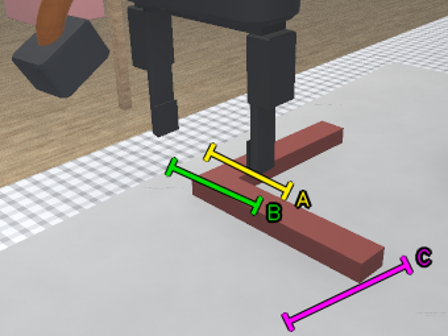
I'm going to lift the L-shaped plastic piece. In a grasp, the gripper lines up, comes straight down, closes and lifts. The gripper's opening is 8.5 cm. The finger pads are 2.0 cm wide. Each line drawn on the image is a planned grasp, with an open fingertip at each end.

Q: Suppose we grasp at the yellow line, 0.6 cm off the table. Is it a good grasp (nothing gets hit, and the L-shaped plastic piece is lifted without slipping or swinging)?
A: Yes.
